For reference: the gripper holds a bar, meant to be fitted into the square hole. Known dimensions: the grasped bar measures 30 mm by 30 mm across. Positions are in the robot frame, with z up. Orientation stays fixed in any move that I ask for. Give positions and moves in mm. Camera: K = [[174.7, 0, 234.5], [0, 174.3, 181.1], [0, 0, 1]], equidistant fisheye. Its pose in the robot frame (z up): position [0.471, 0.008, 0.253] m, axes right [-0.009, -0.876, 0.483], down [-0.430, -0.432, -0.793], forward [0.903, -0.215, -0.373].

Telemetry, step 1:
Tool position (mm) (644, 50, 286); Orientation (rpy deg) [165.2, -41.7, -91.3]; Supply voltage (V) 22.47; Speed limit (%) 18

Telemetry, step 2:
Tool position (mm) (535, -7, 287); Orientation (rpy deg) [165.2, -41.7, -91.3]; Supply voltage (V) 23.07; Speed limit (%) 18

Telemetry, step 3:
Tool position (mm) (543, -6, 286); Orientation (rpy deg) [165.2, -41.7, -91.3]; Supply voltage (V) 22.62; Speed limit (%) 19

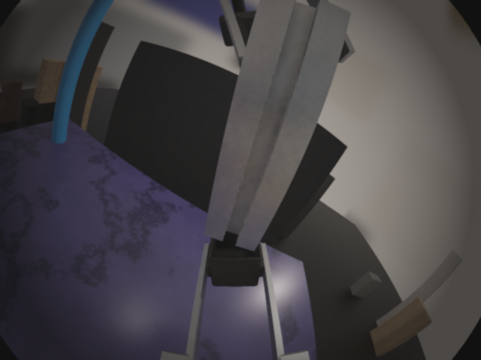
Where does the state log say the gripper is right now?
(543, -6, 286)

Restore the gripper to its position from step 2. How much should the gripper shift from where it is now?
(-8, -1, 1)

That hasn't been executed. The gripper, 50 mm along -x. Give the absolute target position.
(493, -6, 286)

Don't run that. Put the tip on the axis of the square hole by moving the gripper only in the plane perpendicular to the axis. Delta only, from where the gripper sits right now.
(0, 0, 0)
